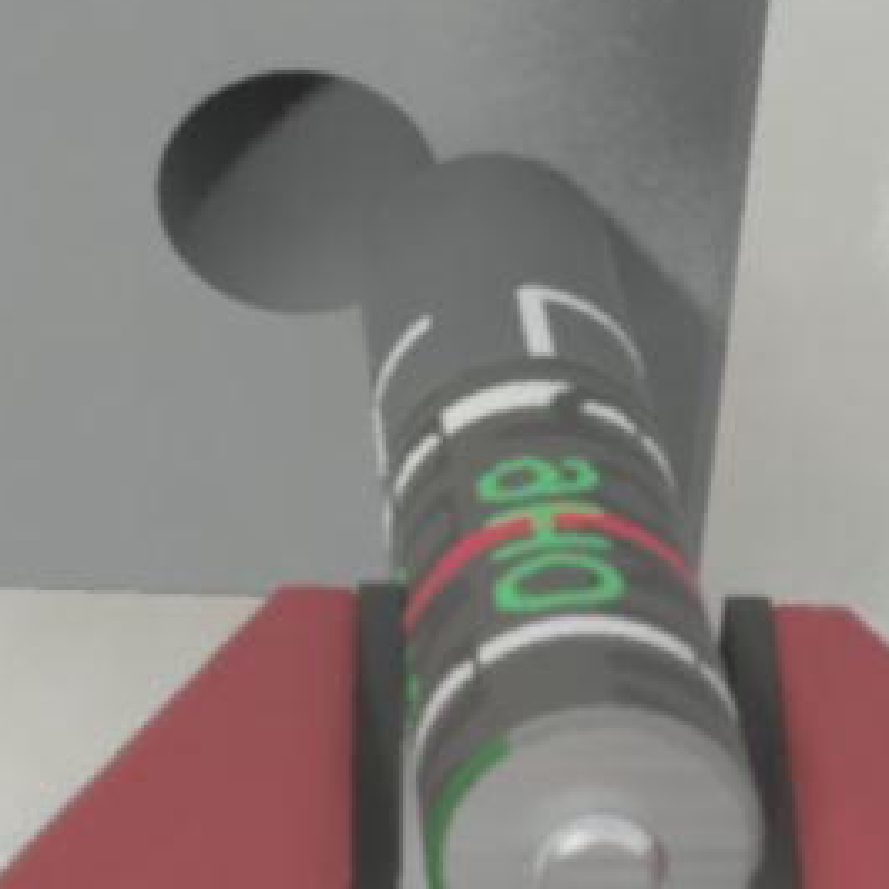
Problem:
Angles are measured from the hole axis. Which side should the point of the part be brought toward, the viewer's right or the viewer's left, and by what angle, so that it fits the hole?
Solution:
The viewer's right, 4°
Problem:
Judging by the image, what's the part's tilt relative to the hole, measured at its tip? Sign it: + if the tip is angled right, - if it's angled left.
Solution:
-4°
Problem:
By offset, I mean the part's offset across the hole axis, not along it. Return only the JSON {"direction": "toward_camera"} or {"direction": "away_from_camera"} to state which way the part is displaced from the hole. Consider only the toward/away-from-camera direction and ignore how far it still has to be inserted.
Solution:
{"direction": "away_from_camera"}
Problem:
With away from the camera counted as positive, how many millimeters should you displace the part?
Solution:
-3 mm
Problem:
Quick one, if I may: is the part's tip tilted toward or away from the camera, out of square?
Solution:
Away
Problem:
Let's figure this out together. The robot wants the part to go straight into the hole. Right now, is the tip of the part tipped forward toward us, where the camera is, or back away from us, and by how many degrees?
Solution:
Back away from us, 10 degrees.
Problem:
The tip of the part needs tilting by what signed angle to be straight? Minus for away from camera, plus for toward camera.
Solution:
+10°
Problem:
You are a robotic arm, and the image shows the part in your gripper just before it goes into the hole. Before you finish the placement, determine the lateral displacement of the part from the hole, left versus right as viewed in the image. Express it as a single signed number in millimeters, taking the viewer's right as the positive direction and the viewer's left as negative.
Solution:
+8 mm
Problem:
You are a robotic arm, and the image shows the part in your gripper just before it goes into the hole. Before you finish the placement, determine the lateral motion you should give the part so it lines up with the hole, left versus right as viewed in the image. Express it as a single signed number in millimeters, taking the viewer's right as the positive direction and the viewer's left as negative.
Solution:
-8 mm
